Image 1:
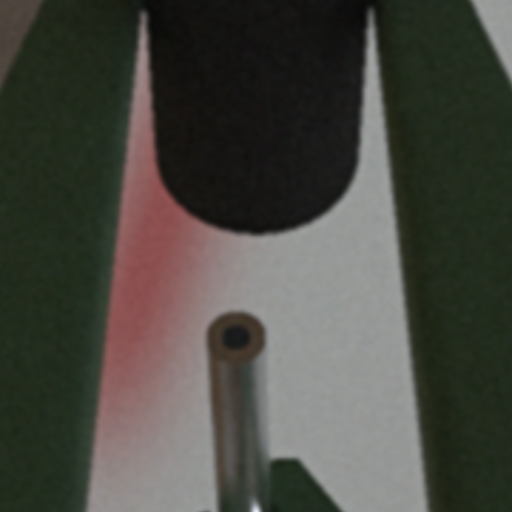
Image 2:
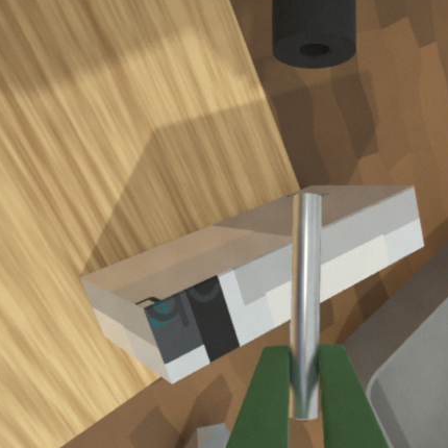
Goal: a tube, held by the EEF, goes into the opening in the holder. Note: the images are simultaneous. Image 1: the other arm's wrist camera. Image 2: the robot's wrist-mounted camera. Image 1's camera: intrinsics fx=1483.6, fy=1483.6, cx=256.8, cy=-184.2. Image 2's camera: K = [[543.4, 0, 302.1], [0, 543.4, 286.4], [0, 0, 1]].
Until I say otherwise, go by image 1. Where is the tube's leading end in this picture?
x=236, y=337
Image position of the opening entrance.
x=257, y=147
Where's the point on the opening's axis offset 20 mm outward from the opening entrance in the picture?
x=257, y=279
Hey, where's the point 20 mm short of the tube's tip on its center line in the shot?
x=241, y=450
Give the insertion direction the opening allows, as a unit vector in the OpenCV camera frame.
[0.00, -0.76, -0.65]
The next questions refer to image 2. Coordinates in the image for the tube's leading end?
x=307, y=196
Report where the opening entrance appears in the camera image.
x=314, y=51
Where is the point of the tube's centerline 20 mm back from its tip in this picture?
x=305, y=291
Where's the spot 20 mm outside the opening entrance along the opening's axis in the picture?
x=315, y=147
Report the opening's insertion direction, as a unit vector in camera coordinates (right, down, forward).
[-0.01, -1.00, 0.01]
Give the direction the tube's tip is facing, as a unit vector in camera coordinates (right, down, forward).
[0.02, -1.00, 0.07]
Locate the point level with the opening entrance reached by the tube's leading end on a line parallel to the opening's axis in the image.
x=306, y=54
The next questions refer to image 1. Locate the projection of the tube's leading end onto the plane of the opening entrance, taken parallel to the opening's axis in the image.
x=232, y=148
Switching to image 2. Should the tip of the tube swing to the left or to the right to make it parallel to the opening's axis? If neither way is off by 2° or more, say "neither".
neither
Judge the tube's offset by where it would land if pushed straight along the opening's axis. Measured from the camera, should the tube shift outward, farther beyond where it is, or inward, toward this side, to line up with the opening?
Inward
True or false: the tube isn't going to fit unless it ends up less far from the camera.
True
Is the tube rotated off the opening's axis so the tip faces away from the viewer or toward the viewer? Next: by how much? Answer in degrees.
4° away
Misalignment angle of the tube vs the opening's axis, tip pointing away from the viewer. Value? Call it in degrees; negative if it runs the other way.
4
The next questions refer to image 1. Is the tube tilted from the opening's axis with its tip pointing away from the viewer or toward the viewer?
Away
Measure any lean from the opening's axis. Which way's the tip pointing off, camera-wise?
Away from the camera.
